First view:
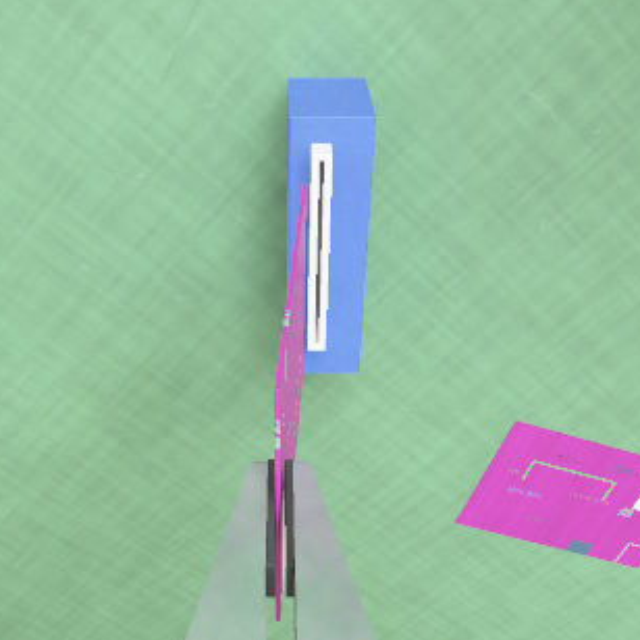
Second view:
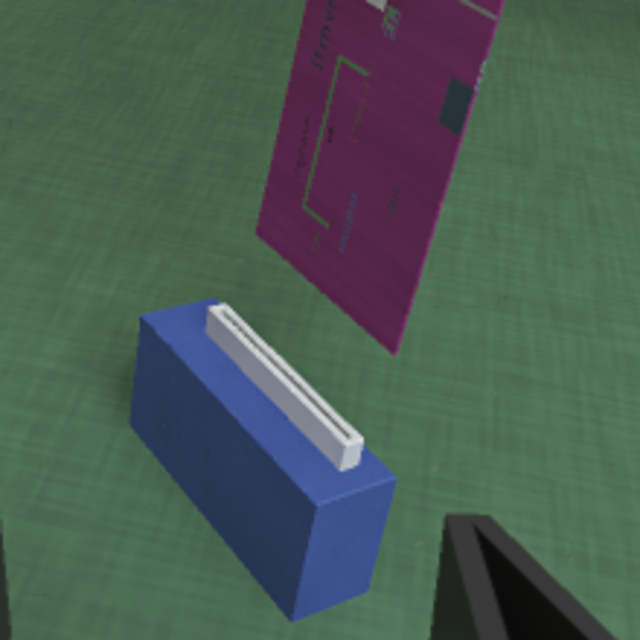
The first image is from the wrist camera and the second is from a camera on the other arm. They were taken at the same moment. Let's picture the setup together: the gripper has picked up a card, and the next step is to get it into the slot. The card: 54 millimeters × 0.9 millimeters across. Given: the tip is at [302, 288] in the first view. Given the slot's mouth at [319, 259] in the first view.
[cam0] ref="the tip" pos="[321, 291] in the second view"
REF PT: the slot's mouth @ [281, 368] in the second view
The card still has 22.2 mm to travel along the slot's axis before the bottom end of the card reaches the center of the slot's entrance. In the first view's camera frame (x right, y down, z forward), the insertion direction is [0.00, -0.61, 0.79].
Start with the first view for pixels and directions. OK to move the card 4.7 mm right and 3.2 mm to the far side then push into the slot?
No. Tilt the card's tail end 4 degrees right, pivoting on its tip. Then make that move, and slide it straight in.
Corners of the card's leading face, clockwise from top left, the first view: [302, 189], [306, 189], [303, 373], [299, 373]
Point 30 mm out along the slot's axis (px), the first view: [323, 313]
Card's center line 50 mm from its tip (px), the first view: [290, 400]
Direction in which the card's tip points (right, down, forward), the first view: [0.07, -0.61, 0.79]
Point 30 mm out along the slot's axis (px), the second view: [301, 259]
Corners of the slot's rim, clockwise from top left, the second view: [221, 311], [225, 310], [349, 432], [345, 434]
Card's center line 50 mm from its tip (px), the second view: [375, 83]
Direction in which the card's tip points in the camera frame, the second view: [-0.19, 0.84, 0.51]
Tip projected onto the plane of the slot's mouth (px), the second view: [305, 370]
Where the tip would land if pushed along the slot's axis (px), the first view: [301, 250]
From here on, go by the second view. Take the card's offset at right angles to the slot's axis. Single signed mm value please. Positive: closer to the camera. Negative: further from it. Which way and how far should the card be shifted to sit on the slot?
1.1
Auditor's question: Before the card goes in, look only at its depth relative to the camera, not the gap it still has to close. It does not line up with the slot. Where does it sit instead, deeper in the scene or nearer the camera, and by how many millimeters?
Deeper in the scene, 1.1 mm
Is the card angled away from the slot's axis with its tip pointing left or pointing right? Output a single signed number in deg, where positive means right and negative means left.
-3
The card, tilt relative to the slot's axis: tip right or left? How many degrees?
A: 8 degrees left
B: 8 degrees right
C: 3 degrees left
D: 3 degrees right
C
